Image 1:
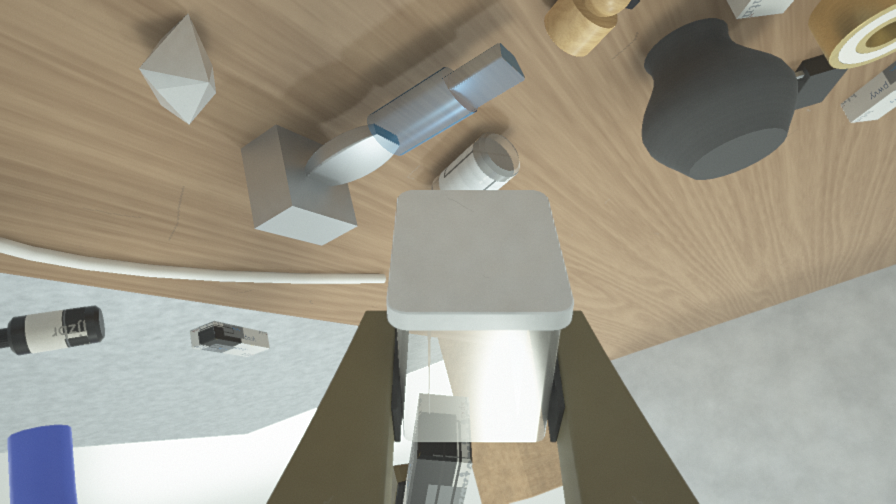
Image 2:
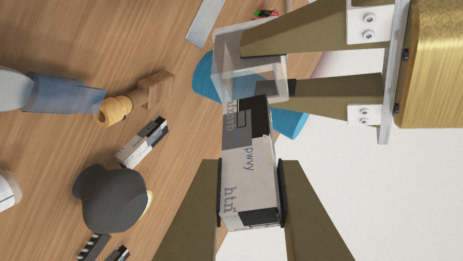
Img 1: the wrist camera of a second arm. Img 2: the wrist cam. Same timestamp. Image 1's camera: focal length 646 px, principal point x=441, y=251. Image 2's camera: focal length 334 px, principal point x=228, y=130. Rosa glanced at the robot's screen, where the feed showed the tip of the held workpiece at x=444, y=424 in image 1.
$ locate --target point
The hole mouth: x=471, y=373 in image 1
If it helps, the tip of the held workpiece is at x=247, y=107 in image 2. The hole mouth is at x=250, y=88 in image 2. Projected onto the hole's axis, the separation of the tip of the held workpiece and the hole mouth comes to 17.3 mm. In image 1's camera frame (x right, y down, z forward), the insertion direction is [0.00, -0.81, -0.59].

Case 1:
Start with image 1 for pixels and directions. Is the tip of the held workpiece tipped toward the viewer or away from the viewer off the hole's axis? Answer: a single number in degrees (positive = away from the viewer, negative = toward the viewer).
+4
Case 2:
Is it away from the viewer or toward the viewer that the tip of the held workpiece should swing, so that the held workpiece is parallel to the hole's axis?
Toward
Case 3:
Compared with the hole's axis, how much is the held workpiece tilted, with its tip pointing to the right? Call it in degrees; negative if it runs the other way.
+7
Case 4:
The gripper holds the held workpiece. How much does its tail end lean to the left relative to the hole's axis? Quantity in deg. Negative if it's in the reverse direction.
+7
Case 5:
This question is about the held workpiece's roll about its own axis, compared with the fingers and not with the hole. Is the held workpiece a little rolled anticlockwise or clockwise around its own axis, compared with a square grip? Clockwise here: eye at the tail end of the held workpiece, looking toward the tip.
Anticlockwise
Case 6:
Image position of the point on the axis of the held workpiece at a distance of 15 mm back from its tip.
x=437, y=466
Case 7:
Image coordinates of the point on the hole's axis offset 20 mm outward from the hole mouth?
x=468, y=432
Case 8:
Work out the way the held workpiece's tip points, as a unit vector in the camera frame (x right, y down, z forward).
[0.12, -0.83, -0.54]
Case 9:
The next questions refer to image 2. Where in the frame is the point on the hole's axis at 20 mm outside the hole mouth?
x=250, y=118
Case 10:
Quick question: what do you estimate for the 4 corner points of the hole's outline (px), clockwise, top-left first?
x=222, y=80, x=272, y=71, x=278, y=95, x=231, y=103
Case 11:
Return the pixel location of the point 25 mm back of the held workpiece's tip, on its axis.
x=248, y=146
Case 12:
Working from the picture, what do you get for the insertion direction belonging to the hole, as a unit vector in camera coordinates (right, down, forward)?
[0.04, -0.80, 0.60]
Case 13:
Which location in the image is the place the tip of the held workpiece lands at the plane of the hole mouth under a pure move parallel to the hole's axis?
x=247, y=80
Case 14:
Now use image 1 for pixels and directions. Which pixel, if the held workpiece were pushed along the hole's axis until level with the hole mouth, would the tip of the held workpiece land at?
x=445, y=372
